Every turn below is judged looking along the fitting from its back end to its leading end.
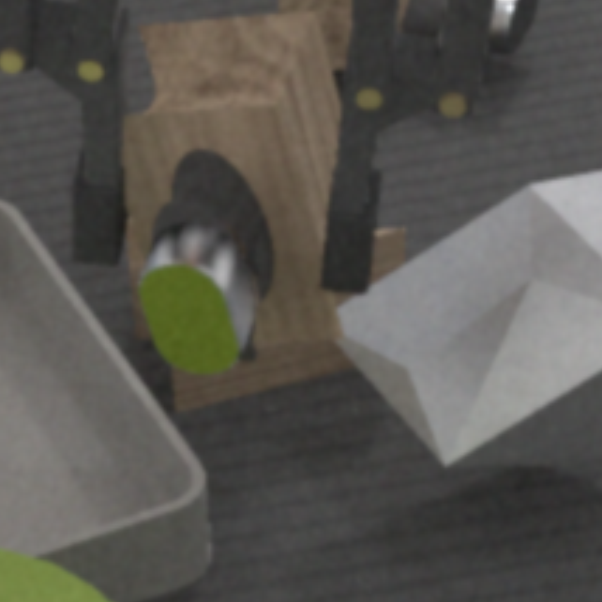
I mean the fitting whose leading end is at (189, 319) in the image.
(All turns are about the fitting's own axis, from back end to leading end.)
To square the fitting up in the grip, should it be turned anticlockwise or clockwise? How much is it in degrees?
17 deg anticlockwise
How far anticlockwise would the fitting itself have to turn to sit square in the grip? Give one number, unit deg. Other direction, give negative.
17
